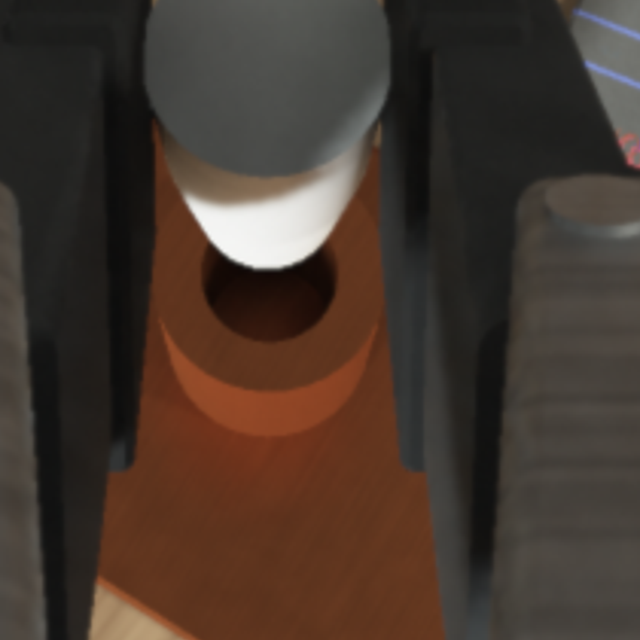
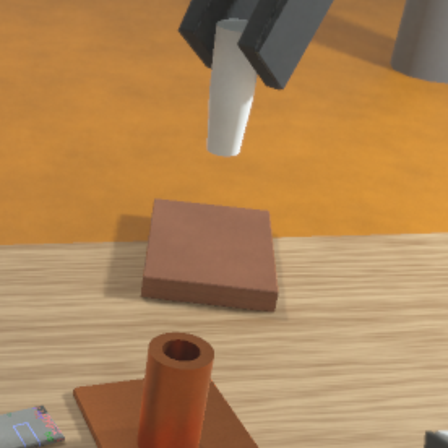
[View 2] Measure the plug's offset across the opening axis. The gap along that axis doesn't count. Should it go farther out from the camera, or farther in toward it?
Farther in toward the camera, 5.6 mm.

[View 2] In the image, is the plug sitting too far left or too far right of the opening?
Right

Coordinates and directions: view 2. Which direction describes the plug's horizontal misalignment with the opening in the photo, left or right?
Right

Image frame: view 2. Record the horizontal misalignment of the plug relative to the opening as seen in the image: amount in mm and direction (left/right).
3.6 mm right
